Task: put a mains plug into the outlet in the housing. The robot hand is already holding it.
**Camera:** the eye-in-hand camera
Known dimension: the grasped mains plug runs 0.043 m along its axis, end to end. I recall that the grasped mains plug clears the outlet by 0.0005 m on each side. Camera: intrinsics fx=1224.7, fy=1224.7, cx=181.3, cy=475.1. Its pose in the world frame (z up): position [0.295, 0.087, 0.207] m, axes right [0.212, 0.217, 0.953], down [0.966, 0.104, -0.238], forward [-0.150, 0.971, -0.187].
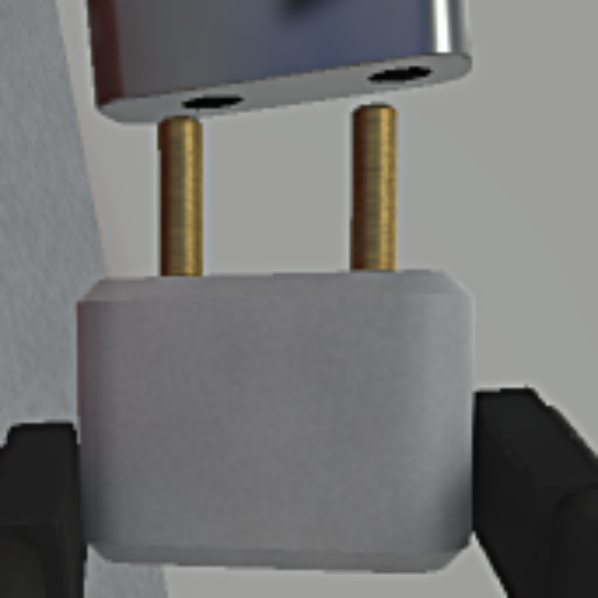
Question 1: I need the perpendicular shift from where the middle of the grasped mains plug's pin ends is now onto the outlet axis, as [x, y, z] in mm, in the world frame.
[-0.6, 5.0, 2.6]

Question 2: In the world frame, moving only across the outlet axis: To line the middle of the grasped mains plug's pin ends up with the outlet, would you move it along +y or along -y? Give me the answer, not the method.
+y

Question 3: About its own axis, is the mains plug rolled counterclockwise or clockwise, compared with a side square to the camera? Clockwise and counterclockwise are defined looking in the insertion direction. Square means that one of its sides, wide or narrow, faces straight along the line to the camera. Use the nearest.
counterclockwise

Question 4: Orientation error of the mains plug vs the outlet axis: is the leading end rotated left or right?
right

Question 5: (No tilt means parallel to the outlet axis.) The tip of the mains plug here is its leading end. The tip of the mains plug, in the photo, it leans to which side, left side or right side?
right
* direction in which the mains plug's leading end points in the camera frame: [-0.01, -1.00, -0.10]
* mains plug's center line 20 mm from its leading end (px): (275, 322)

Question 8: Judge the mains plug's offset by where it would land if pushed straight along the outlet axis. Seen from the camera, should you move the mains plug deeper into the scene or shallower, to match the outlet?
Deeper

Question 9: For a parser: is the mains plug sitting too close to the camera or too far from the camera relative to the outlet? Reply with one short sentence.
It is too close to the camera.

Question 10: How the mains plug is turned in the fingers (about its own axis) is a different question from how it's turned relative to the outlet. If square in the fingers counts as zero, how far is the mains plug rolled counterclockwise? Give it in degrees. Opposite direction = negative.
+14.9
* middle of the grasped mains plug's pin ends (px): (275, 113)
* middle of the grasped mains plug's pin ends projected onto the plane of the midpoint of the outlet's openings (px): (272, 81)
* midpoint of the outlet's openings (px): (304, 89)
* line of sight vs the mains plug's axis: 79.1 deg
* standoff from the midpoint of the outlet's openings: 3.0 mm
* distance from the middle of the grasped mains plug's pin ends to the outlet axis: 5.7 mm
